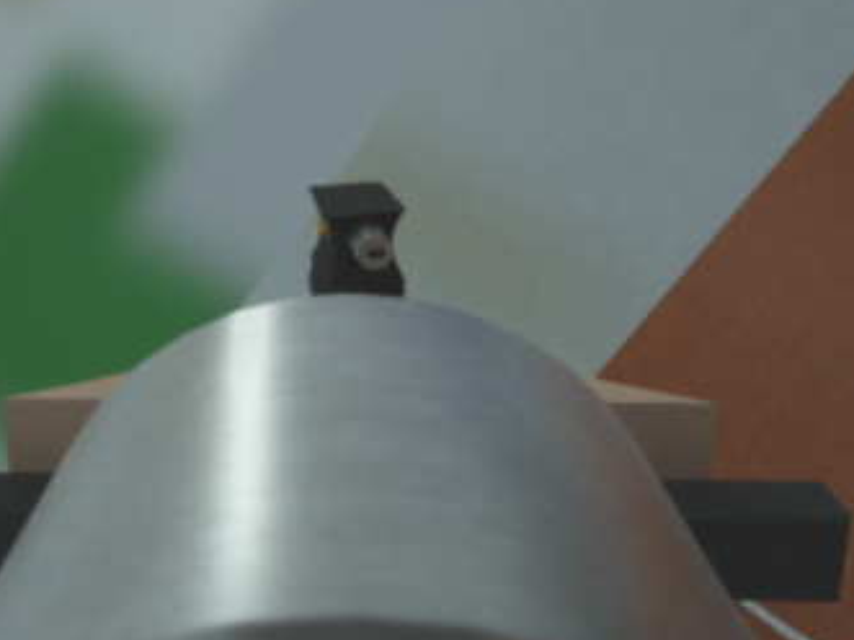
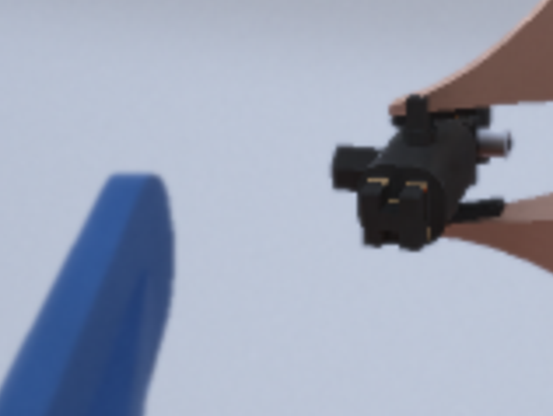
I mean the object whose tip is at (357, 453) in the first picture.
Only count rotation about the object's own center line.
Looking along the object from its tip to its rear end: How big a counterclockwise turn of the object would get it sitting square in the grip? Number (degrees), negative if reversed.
13.5
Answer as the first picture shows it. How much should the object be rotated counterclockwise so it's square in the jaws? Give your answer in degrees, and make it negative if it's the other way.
-13.5
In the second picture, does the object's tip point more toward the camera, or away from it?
toward
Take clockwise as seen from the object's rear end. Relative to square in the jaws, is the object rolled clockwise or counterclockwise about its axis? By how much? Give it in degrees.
counterclockwise, 13.5°
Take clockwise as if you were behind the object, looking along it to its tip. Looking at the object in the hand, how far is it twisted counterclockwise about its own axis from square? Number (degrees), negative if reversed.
13.5
